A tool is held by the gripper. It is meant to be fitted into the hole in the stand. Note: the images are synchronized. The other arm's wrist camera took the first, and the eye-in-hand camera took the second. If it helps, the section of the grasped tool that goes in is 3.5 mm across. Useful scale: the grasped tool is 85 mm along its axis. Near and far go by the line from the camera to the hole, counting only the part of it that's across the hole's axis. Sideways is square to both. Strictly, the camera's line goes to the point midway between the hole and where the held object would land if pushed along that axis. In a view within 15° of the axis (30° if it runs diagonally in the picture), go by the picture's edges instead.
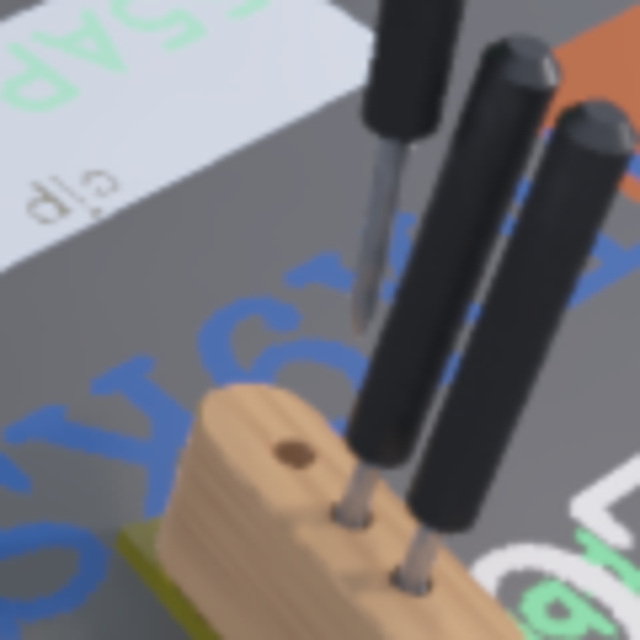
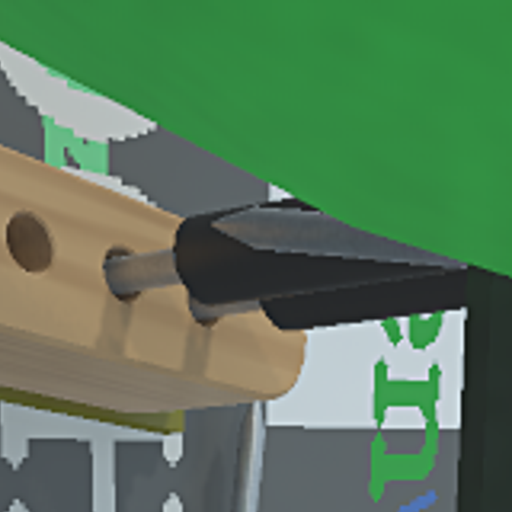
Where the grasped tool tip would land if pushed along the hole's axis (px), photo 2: (60, 252)
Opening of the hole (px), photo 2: (31, 243)
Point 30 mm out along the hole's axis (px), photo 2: (270, 198)

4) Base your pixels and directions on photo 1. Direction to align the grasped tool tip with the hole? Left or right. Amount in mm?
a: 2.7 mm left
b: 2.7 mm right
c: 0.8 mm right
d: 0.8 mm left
a
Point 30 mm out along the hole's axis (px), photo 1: (363, 252)

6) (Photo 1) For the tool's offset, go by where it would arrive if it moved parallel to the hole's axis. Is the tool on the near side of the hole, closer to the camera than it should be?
Yes

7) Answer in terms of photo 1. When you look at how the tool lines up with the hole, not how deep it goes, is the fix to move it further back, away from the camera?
Yes
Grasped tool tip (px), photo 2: (214, 224)
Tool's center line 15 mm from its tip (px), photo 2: (342, 235)
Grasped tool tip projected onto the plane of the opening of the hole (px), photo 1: (310, 469)
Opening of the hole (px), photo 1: (293, 452)

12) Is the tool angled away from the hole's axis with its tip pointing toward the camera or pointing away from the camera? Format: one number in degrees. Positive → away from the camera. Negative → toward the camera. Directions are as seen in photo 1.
8.8

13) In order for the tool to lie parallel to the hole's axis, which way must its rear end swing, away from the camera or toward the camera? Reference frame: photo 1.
Away

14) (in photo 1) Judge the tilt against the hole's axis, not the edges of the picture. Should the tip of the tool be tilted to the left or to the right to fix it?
The tip should be tilted to the left.

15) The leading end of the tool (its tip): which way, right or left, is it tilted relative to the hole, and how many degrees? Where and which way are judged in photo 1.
Right, 6.6°
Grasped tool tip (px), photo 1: (357, 338)
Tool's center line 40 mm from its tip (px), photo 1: (412, 54)

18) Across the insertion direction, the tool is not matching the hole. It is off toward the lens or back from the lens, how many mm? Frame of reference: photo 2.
Back from the lens, 3.2 mm.
